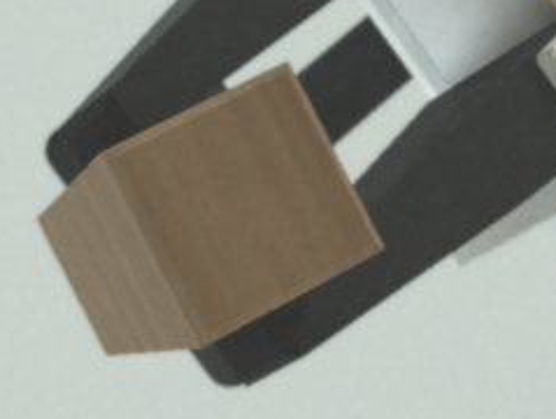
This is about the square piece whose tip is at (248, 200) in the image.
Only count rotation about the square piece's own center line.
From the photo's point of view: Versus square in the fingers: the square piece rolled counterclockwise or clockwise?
Clockwise
